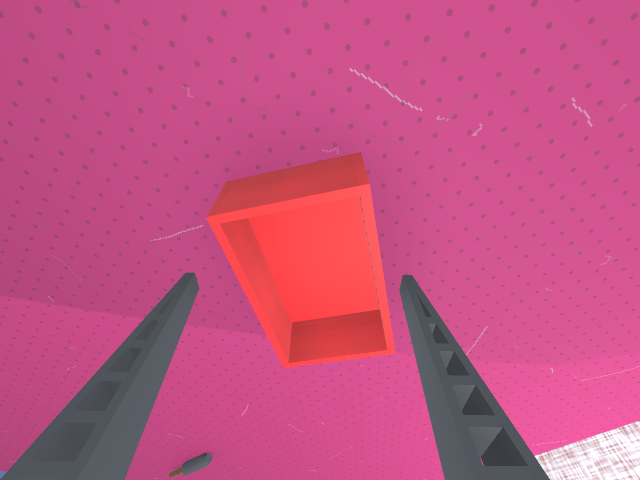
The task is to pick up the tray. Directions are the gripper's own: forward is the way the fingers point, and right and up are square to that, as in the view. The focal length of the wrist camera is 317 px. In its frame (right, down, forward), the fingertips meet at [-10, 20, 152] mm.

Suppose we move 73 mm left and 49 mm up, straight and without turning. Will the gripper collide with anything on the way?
Yes.

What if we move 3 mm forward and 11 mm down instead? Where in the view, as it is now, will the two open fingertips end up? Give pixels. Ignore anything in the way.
[203, 291] and [396, 293]

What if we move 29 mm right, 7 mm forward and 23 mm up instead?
[254, 234] and [468, 236]

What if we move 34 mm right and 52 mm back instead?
[247, 383] and [528, 386]

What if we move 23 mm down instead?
[206, 313] and [393, 315]

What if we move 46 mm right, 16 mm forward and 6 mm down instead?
[295, 268] and [479, 270]
